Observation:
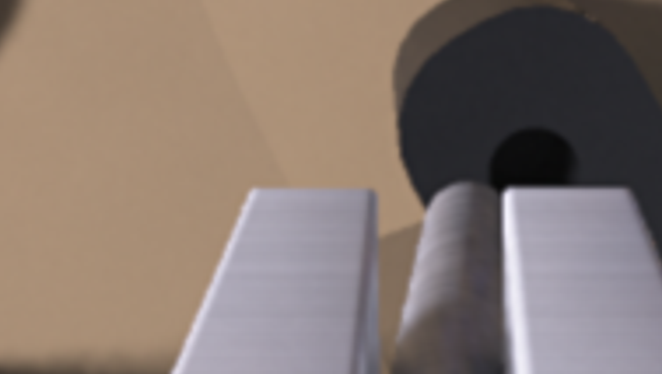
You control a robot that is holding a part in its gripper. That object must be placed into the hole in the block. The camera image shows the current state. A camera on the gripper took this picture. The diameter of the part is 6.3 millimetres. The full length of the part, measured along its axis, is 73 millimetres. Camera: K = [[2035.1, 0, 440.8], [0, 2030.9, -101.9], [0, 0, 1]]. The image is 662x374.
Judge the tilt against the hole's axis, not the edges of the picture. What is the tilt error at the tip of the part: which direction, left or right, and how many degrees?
Right, 5°
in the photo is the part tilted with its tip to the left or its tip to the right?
right
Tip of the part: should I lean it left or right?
Left.
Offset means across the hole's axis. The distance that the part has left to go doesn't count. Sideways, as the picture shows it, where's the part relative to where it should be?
Too far left
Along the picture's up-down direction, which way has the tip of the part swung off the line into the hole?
Upward
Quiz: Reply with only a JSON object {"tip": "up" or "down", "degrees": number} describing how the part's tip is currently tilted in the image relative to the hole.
{"tip": "up", "degrees": 2}
